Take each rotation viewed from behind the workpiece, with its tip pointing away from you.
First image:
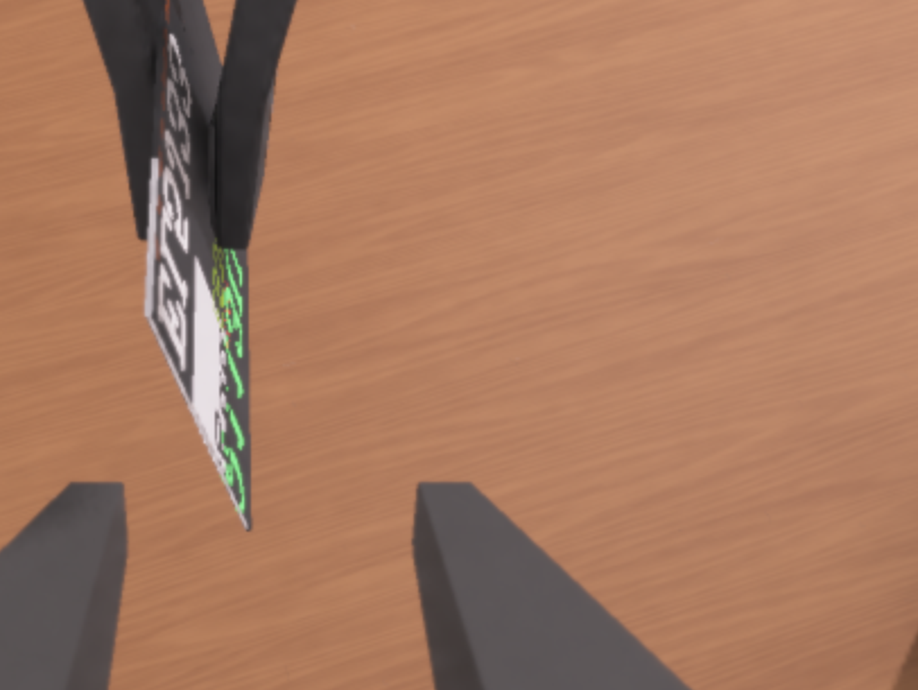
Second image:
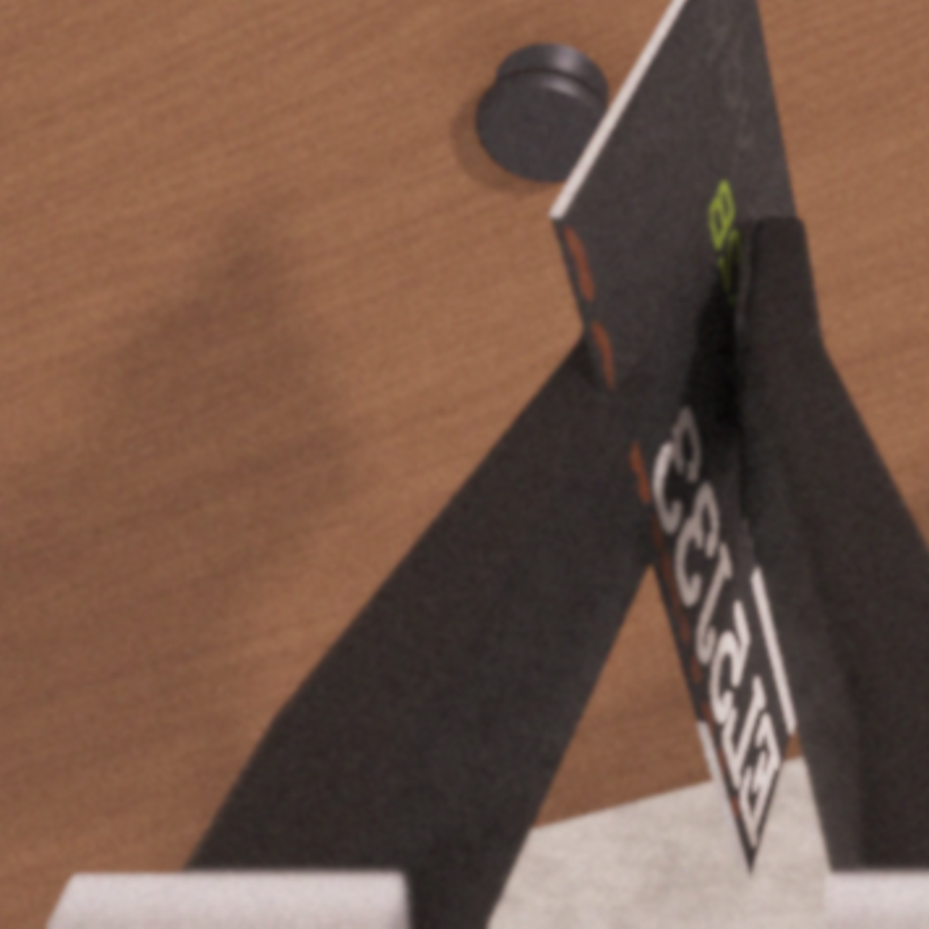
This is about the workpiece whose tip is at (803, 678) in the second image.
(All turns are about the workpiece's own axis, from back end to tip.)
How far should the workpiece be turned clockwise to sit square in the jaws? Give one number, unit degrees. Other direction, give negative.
-12.3
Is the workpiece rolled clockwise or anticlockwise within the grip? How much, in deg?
12.3° clockwise
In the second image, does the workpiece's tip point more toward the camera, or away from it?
away
